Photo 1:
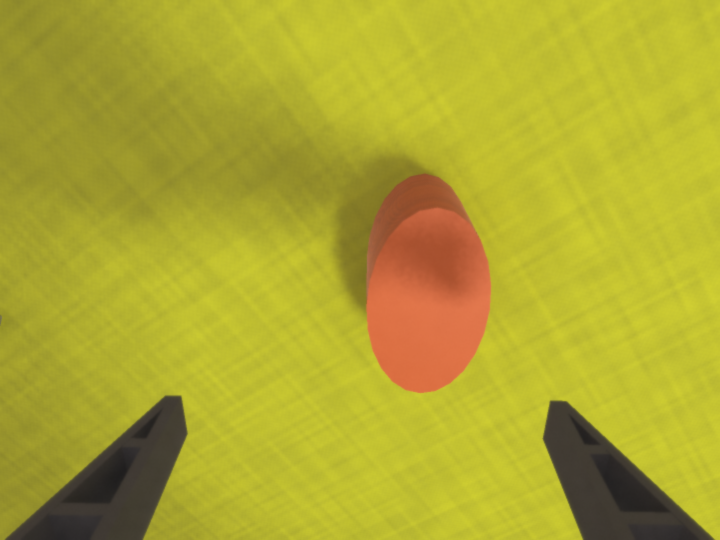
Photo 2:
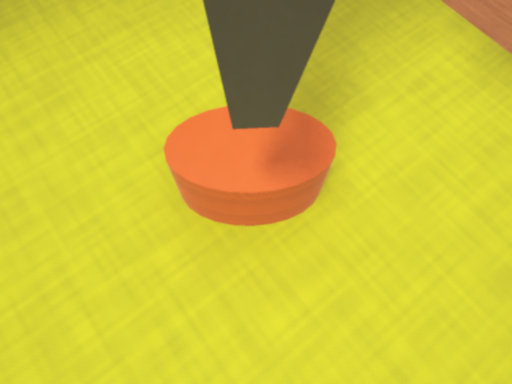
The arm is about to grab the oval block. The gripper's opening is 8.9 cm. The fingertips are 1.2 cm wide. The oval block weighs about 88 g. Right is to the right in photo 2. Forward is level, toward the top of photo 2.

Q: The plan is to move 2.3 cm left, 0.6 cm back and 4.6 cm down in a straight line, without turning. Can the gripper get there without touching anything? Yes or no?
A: Yes
